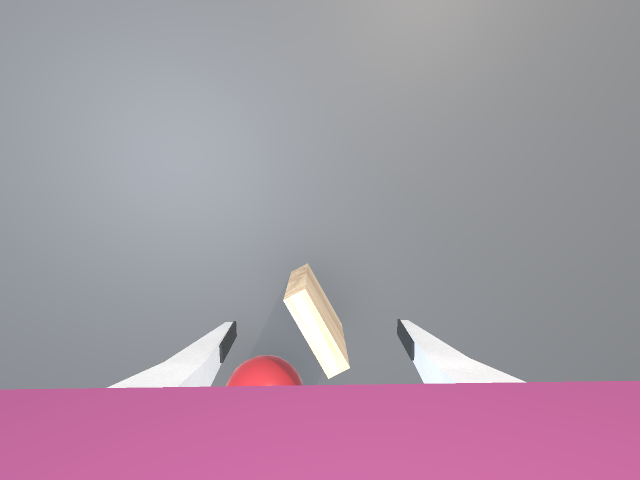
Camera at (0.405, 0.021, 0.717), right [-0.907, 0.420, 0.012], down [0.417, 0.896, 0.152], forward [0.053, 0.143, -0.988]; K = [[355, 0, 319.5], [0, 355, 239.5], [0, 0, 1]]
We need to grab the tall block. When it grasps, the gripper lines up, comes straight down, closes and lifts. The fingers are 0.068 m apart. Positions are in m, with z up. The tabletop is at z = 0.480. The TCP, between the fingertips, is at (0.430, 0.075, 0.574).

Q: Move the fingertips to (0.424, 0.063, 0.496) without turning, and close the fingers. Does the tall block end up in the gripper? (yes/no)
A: no

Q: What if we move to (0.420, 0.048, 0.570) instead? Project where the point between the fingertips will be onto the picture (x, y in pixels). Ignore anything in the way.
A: (311, 260)

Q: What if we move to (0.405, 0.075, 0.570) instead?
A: (368, 300)

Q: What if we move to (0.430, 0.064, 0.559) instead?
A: (307, 295)

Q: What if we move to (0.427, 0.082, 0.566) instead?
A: (329, 332)

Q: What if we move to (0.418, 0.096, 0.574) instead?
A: (361, 359)

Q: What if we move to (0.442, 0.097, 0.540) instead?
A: (312, 347)

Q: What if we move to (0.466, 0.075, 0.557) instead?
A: (246, 344)
